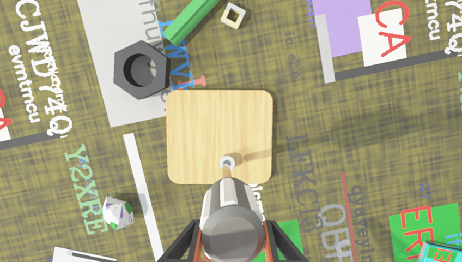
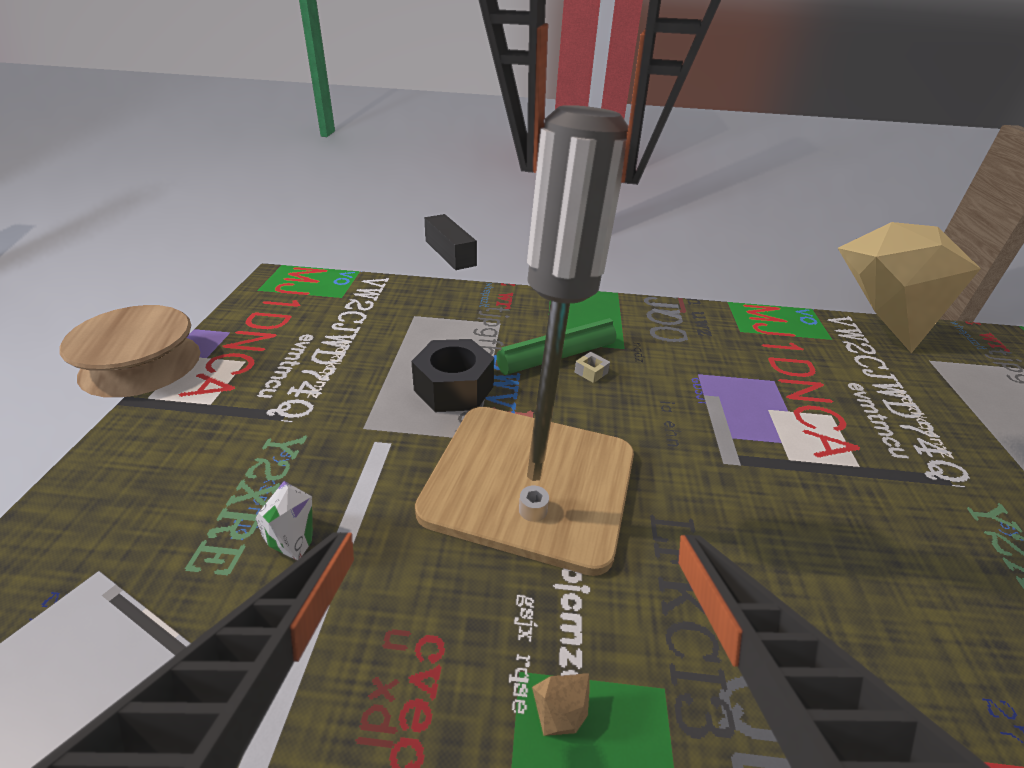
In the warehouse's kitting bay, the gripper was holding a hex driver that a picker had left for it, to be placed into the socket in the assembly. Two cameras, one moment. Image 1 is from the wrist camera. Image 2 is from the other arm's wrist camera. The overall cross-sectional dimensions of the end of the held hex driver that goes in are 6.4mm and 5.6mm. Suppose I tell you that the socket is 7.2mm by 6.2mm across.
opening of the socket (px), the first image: (227, 163)
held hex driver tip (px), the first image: (225, 167)
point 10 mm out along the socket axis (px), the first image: (227, 167)
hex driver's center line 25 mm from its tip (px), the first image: (226, 174)
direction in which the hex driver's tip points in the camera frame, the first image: [-0.04, -0.08, 1.00]
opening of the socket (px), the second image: (534, 496)
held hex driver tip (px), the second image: (534, 476)
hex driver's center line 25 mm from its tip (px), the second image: (541, 428)
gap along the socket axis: 11.8 mm
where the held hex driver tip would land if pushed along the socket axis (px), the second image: (532, 495)
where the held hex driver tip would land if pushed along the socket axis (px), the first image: (226, 163)
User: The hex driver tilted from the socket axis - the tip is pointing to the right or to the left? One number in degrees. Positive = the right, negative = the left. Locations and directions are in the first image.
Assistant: -1
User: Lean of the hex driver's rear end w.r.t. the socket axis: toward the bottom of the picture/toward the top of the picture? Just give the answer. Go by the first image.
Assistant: up
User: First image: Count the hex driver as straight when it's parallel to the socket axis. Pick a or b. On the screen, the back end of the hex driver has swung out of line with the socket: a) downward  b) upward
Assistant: b
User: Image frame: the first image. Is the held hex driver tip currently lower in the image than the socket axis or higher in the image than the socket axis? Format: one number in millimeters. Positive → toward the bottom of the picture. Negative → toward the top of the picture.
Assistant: -0.1
